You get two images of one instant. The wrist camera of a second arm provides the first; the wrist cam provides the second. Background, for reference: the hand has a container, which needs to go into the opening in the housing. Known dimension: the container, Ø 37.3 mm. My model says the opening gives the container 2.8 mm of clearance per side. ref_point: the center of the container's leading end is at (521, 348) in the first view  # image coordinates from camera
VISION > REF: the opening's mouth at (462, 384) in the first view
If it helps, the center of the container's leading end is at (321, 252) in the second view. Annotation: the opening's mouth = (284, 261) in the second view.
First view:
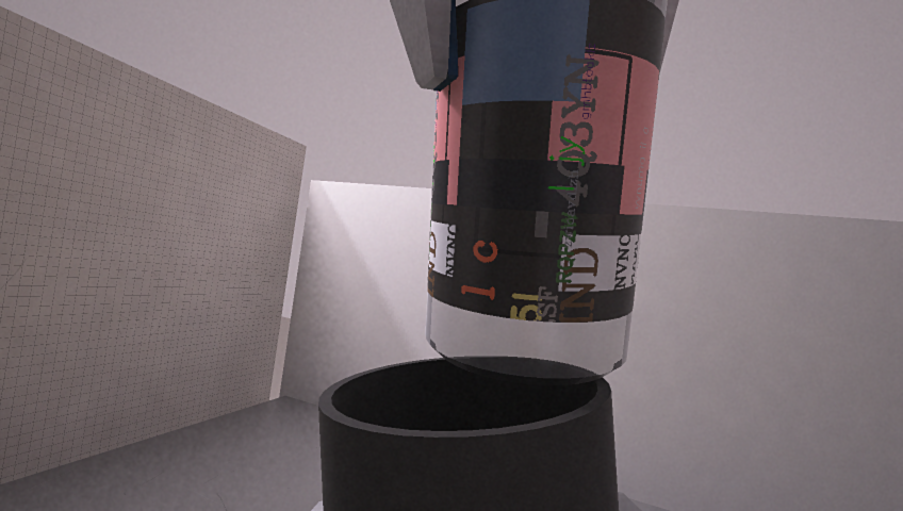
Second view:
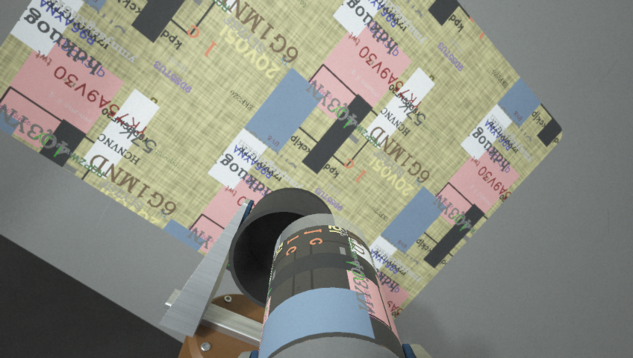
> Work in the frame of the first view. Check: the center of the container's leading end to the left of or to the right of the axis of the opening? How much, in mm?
10.9 mm right
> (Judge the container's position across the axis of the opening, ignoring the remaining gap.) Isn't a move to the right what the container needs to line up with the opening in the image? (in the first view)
No
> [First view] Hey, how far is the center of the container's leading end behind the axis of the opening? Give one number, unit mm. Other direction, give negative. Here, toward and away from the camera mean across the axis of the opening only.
12.0
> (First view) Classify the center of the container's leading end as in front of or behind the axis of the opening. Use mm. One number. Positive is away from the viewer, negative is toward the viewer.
12.0
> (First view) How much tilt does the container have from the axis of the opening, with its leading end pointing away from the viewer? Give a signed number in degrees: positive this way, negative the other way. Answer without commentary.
9
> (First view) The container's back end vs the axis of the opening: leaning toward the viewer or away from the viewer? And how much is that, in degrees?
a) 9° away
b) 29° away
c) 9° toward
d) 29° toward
c
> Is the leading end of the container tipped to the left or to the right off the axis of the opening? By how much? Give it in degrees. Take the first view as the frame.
7° left
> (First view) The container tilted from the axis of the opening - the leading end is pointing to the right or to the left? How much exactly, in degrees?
7° left
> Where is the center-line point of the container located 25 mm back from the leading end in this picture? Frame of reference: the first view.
(532, 218)
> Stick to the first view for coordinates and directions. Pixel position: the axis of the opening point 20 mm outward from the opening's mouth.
(456, 265)
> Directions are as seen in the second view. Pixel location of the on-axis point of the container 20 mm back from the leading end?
(324, 286)
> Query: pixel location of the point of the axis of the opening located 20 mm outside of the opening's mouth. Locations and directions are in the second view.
(278, 286)
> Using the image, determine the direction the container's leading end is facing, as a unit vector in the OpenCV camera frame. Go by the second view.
[-0.02, -0.37, 0.93]
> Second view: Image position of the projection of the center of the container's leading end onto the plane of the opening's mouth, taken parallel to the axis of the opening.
(321, 249)
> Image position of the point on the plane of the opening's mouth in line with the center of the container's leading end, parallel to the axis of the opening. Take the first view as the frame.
(522, 366)
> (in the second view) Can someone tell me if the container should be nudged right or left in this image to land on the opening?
It should be nudged left.
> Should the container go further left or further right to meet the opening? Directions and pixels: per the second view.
left
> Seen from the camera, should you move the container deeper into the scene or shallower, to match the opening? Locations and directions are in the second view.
Deeper
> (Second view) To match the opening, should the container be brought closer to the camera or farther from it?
Farther
